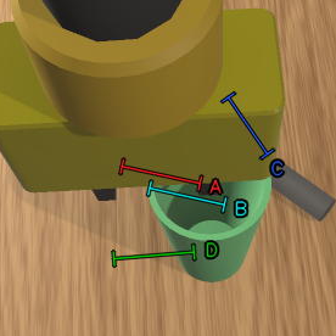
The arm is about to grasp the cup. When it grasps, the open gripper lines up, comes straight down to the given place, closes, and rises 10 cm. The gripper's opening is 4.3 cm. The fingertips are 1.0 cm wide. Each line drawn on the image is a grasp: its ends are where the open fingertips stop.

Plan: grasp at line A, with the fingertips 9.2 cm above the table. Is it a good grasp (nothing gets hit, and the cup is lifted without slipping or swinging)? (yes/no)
yes
